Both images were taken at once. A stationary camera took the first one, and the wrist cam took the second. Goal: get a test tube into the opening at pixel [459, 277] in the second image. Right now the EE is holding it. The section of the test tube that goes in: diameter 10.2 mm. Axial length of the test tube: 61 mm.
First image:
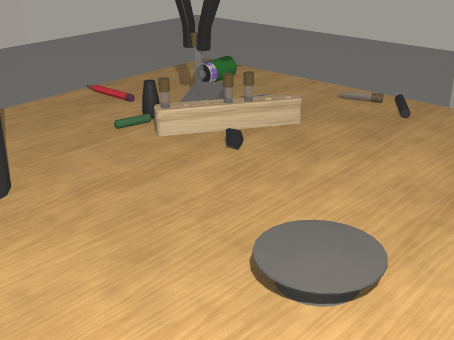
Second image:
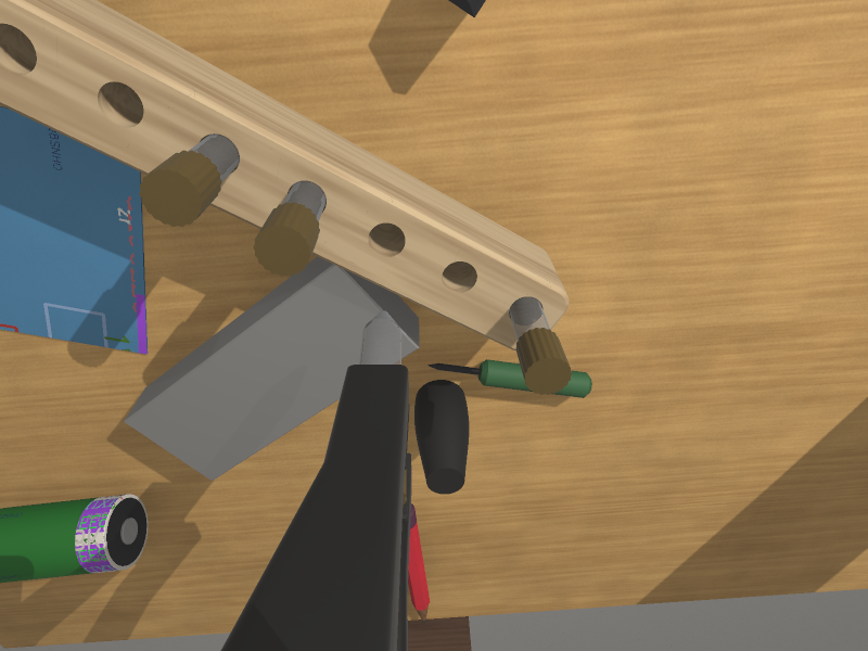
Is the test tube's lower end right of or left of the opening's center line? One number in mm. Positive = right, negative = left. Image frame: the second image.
-22.4
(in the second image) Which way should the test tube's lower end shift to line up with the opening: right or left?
Right
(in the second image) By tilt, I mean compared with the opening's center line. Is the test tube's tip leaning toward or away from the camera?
It's leaning toward the camera.
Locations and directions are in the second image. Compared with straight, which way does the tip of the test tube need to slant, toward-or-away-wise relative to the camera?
Away from the camera
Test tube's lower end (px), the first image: [200, 85]
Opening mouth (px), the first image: [186, 105]
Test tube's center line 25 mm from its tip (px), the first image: [198, 64]
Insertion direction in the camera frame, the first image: [0.01, 0.92, 0.40]
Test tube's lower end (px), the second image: [383, 314]
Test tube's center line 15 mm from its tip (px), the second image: [381, 347]
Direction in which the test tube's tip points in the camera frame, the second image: [-0.04, -0.58, 0.81]
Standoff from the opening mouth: 19.9 mm
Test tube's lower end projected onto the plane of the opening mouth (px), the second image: [386, 280]
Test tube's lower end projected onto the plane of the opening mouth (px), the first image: [200, 101]
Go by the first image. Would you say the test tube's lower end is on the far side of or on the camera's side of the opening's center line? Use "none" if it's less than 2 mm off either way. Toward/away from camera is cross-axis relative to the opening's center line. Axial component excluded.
Far side
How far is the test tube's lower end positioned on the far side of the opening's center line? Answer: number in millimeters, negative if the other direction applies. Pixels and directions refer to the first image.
15.0
